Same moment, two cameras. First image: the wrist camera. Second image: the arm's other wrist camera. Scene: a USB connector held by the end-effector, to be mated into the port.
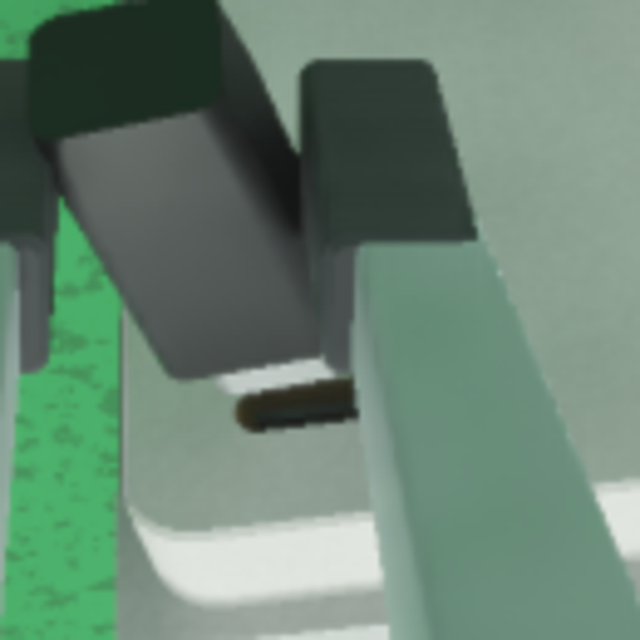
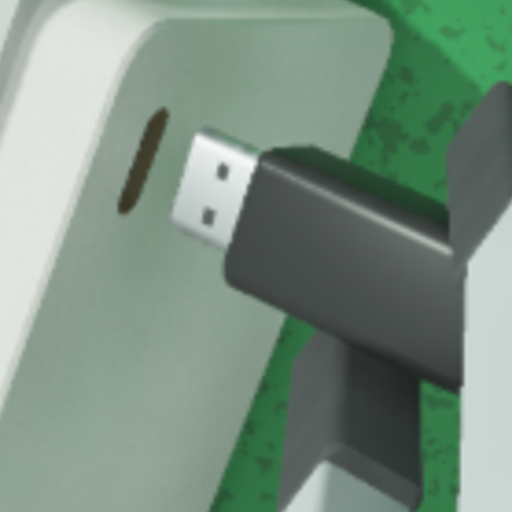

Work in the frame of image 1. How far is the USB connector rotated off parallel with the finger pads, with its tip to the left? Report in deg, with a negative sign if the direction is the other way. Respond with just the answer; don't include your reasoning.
-17
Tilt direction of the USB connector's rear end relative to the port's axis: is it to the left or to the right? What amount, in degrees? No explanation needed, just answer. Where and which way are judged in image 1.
left, 4°
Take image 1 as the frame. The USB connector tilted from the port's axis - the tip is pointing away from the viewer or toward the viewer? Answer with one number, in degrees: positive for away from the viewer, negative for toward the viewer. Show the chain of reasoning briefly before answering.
Tip at [283, 369]
30 mm back along its center line: [134, 84]
If it were straight, that would be at [168, 45]
The difference has a component of 24.1 px toward the viewer
At about 14.51 px/mm, that's 24.1 / 14.51 = 1.7 mm
Its rear end leans asin(1.7 / 30) = 3° that way, so its tip points away from the viewer
Answer: 3
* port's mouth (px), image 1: [307, 403]
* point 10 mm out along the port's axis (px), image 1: [274, 309]
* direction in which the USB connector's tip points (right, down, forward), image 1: [0.29, 0.56, 0.77]
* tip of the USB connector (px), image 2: [188, 176]
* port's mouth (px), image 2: [143, 162]
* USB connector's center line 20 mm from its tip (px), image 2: [413, 281]
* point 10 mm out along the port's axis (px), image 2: [252, 218]
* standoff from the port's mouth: 4.0 mm
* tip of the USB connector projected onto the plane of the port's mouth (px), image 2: [145, 154]
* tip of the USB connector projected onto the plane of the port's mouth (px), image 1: [296, 406]
